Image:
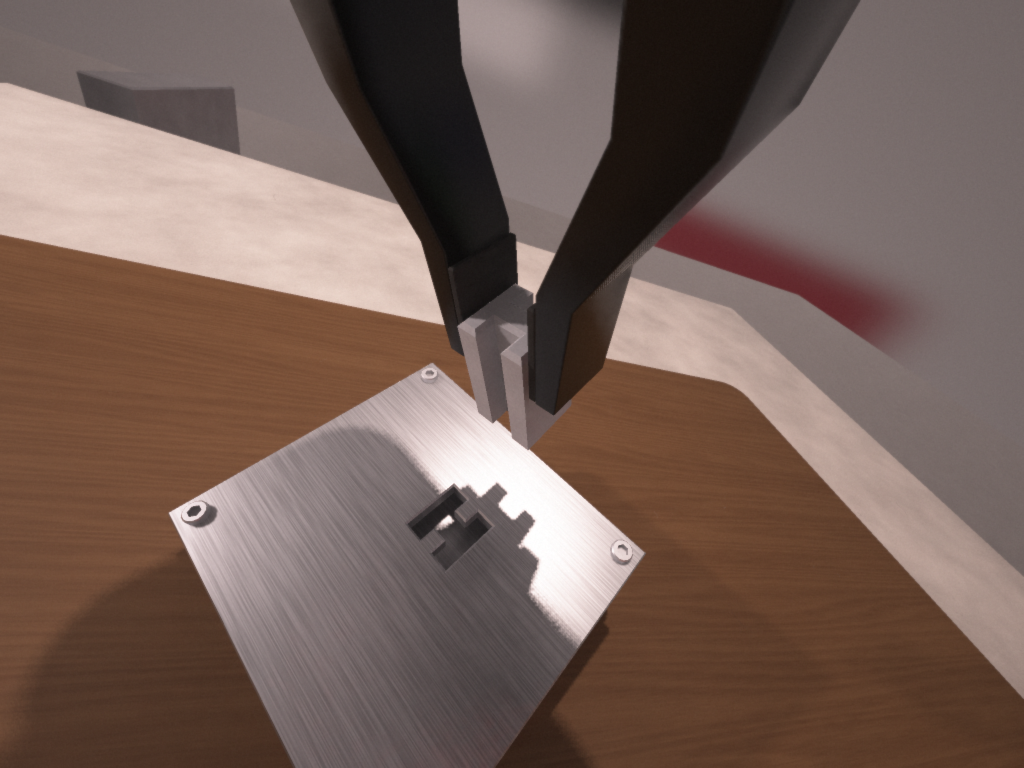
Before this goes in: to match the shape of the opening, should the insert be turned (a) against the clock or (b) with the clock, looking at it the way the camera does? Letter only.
b
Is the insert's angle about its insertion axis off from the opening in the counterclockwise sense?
Yes.
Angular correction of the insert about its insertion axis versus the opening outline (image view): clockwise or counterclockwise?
clockwise
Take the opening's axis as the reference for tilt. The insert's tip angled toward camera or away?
away
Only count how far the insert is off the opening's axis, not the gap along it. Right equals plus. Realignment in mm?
-15.6 mm
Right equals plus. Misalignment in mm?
15.6 mm
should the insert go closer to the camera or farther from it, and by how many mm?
closer to the camera, 15.7 mm
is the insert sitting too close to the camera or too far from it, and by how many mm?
too far from the camera, 15.7 mm
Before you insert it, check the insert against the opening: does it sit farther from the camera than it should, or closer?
Farther
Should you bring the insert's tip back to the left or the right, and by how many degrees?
The left, 10°
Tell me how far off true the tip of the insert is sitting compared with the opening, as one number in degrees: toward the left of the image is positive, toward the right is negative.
-10°
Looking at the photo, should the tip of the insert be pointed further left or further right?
It should be pointed further left.
